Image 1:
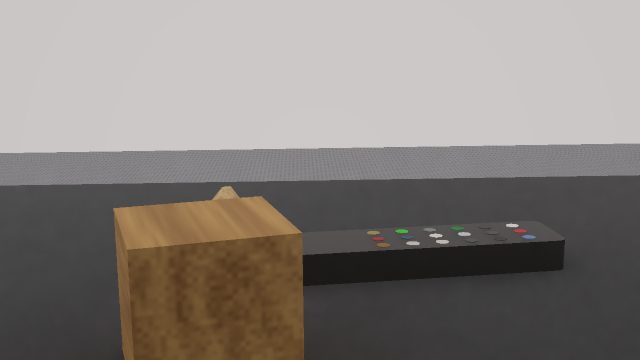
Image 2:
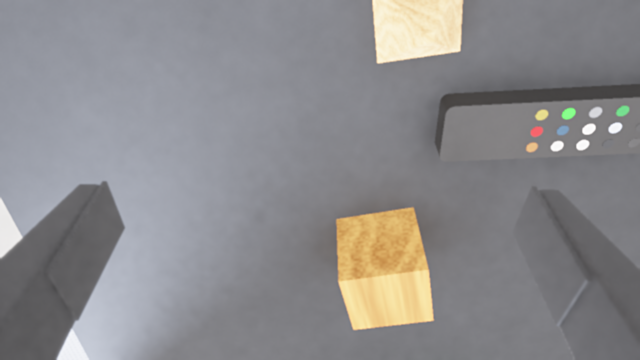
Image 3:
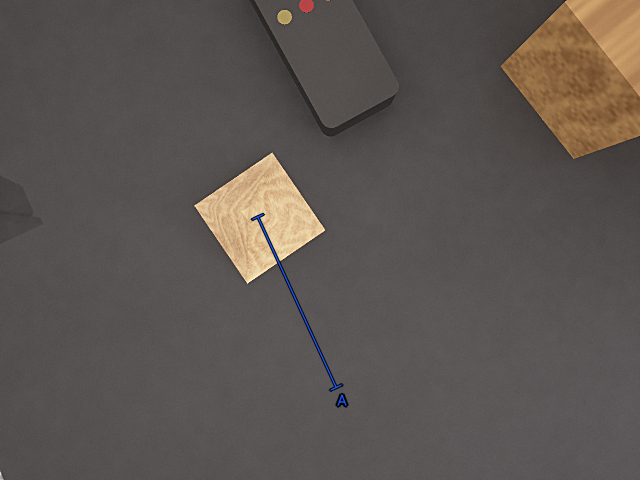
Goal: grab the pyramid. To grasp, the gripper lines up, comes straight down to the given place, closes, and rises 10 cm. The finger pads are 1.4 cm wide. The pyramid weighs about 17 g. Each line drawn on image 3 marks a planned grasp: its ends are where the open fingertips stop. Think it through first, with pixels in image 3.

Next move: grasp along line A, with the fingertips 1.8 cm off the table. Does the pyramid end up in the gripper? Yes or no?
Open fingertips: [257, 216] and [336, 387]
Way in: a finger hits the pyramid at [255, 211].
Answer: No
